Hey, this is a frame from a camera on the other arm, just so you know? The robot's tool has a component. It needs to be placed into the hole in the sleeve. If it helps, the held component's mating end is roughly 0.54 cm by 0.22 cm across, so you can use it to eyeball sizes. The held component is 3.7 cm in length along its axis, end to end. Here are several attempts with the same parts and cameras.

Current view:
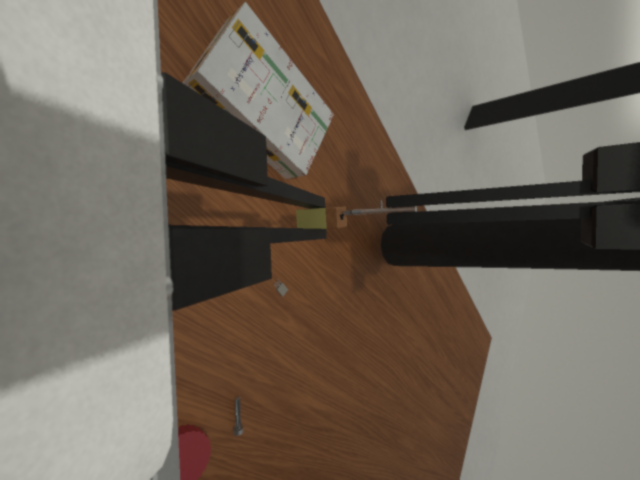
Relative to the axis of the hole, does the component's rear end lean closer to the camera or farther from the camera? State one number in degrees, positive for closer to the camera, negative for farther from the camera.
-1
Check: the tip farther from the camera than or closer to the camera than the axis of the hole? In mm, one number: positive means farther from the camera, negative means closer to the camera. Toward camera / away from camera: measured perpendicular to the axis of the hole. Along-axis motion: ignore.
-1.1
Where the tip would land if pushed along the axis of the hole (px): [340, 213]

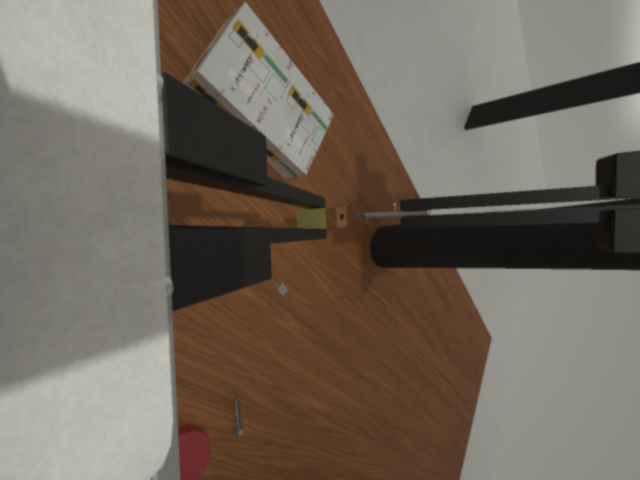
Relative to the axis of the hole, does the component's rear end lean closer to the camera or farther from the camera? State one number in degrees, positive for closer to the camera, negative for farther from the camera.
0
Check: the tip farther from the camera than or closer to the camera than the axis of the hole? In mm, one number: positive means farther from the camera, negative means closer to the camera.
0.0
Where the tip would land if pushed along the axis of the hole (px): [341, 217]

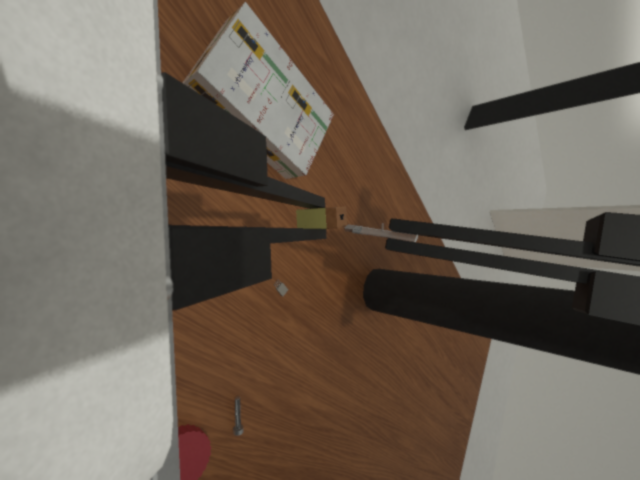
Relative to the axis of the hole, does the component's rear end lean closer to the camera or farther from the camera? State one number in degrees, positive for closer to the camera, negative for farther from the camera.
2
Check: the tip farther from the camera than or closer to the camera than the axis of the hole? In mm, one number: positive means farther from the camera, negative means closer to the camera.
-2.6
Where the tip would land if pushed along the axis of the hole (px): [340, 228]

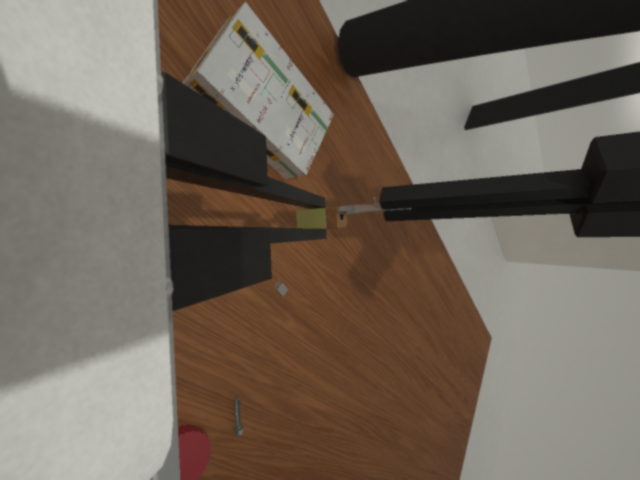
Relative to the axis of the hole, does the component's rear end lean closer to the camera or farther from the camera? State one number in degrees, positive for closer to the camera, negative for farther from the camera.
0
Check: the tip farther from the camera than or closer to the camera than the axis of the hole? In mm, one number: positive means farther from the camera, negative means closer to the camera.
-5.3
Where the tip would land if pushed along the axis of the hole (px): [337, 210]

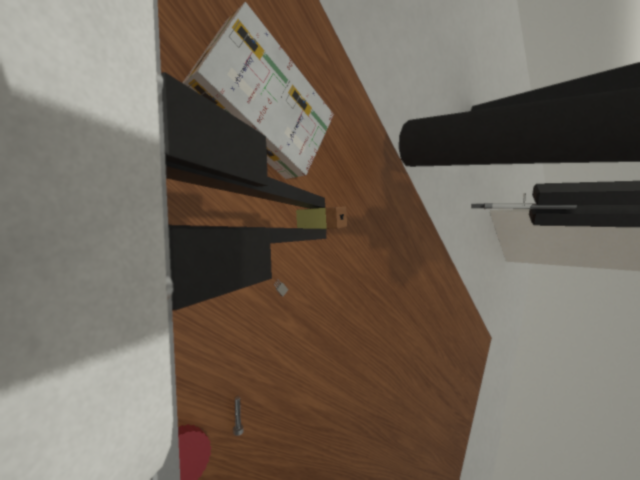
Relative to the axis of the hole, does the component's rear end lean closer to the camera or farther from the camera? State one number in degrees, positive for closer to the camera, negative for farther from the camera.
-1
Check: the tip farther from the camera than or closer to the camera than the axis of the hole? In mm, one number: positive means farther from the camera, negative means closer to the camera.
-0.6
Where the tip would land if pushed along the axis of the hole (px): [341, 213]

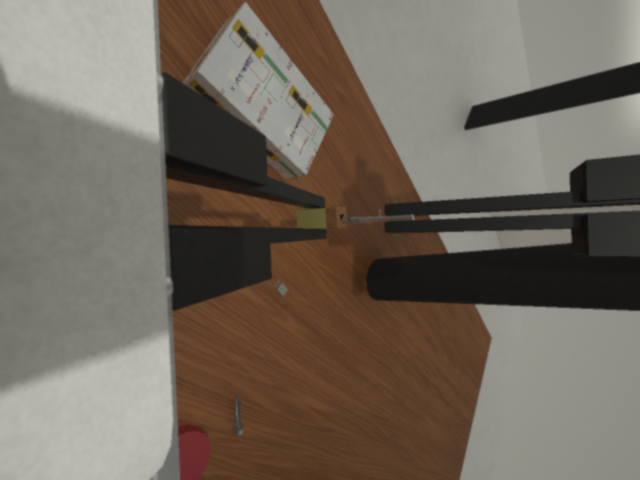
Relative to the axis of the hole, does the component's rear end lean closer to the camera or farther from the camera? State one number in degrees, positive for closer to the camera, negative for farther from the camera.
0
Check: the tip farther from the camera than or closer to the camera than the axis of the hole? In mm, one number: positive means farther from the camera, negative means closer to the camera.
0.1
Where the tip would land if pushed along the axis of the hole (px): [342, 221]

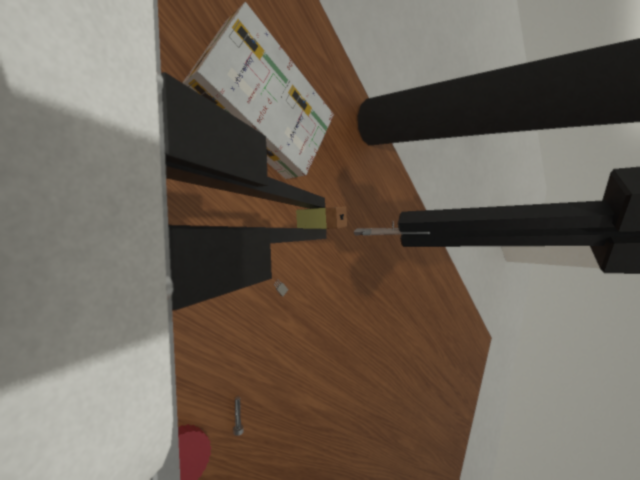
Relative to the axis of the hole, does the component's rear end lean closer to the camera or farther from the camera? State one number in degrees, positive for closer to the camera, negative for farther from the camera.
0
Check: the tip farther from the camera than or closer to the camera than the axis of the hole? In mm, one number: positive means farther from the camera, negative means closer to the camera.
-3.1
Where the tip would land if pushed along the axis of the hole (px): [340, 232]
